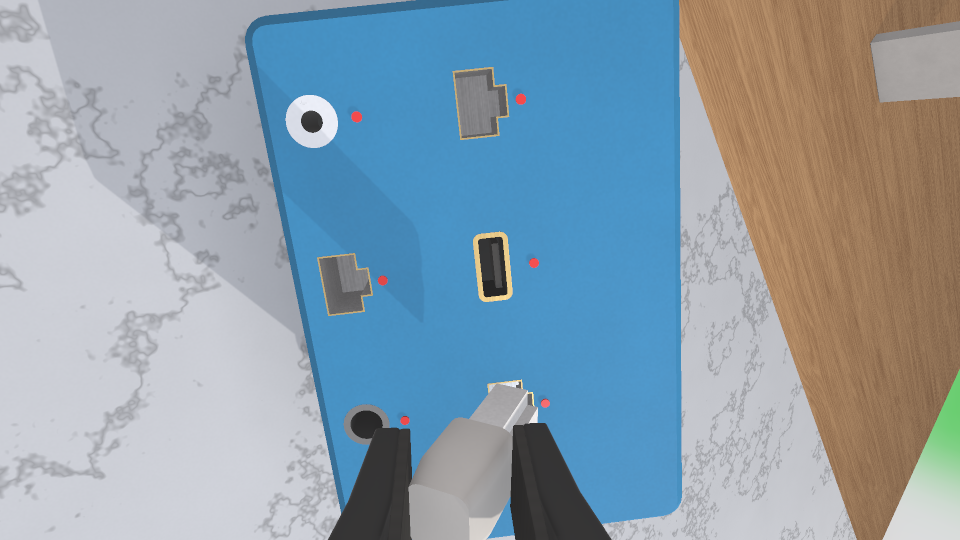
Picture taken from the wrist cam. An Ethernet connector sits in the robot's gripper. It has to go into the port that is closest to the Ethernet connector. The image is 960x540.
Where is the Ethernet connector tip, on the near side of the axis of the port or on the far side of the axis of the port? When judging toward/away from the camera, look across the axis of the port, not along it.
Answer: Near side

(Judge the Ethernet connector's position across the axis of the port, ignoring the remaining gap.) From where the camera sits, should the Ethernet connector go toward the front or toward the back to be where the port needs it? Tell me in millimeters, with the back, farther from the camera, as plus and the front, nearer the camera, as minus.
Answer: +4.7 mm

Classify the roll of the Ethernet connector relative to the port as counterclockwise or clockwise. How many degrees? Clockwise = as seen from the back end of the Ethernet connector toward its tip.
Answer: Clockwise, 6°

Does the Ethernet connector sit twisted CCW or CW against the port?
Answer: It sits twisted 6° CW.

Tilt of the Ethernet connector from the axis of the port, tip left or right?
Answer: Right

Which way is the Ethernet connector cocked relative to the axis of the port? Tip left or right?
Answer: Right
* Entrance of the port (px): x=507, y=407
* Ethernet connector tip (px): x=512, y=411
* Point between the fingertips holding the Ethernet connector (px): x=461, y=468
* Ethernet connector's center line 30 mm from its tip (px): x=444, y=512
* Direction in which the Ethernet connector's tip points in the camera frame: [0.40, -0.30, 0.87]

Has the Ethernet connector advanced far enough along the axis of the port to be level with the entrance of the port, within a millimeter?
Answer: No
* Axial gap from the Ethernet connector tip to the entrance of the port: 10.0 mm
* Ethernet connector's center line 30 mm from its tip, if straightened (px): x=534, y=513
